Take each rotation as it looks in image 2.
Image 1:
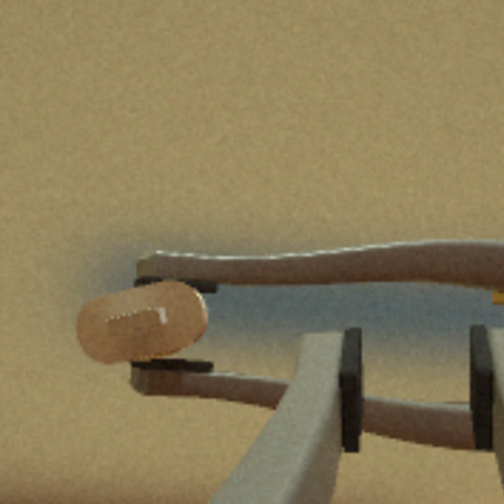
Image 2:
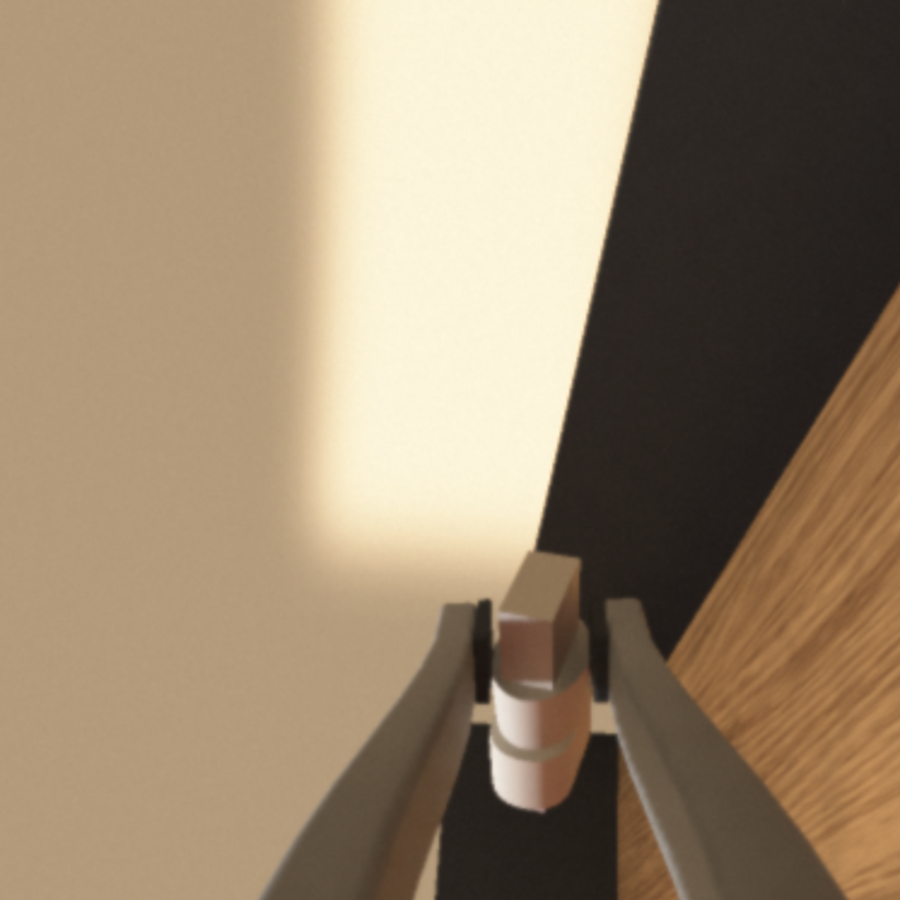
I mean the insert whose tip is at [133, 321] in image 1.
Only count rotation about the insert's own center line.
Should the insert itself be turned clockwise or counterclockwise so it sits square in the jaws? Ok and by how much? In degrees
Counterclockwise, 17°
